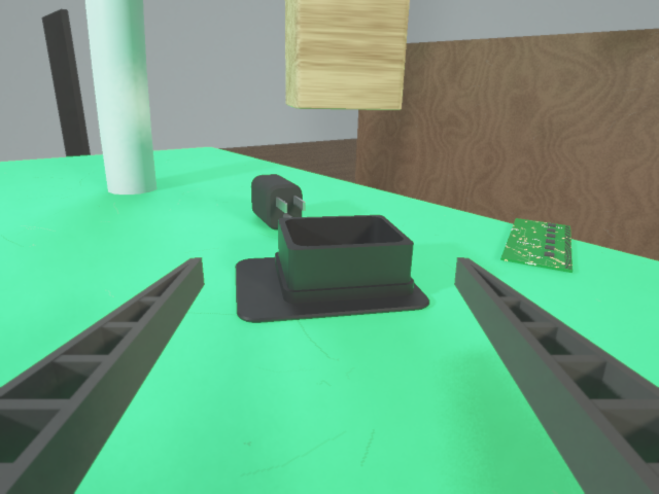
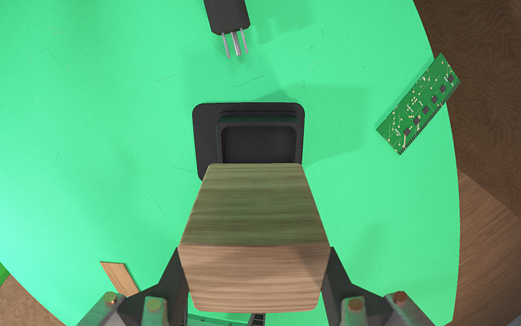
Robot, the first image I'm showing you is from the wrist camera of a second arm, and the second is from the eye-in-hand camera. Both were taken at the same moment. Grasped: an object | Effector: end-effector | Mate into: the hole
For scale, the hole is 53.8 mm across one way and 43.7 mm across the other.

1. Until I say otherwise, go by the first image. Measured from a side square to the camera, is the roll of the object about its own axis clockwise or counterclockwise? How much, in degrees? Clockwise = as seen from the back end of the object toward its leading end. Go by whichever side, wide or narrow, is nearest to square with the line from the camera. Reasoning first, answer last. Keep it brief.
Across its leading end, its midline runs from [291, 106] to [388, 108]
Square to the camera, that would run from [290, 106] to [390, 108]
So it's rolled about 13° counterclockwise
Answer: 13° counterclockwise

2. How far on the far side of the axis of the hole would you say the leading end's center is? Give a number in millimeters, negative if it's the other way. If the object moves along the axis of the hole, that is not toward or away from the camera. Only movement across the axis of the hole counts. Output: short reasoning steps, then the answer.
The first image: leading end at [340, 107], hole at [341, 229]
The second image: leading end at [255, 195], hole at [258, 154]
Let g be the gap along the axis, d the offset away from the first image's camera, and s the offset to the right in the first image
s ≈ -2.6 mm
In the first image it looks 56.5 mm out along the axis: 0.95 g + 0.31 d = 56.5
In the second image it looks 21.2 mm out along the axis: 0.38 g - 0.89 d + 0.24 s = 21.2
Solving: g = 59.2 mm, d = 0.8 mm
Answer: 0.8

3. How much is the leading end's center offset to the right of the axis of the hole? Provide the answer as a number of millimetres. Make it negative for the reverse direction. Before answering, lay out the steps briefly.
Leading end at [340, 107], hole at [341, 229]
Gap along the axis ≈ 59.1 mm
Pushed straight in, it lands at [336, 228]
Its miss has a component of 5.1 px left
Scale that way ≈ 1.97 px/mm
Offset = 5.1 / 1.97 = 2.6 mm
Answer: -2.6
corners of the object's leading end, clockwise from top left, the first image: [286, 104], [376, 106], [401, 110], [296, 108]
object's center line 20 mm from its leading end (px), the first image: [342, 60]
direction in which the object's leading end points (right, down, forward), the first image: [-0.02, 0.94, 0.35]
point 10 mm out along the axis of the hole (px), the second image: [258, 160]
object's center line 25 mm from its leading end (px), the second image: [255, 225]
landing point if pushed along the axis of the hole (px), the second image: [255, 152]

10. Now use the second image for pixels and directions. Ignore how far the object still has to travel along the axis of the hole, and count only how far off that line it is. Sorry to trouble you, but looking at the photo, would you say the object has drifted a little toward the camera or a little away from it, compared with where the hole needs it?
toward

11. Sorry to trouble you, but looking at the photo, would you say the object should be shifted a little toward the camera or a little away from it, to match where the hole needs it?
away
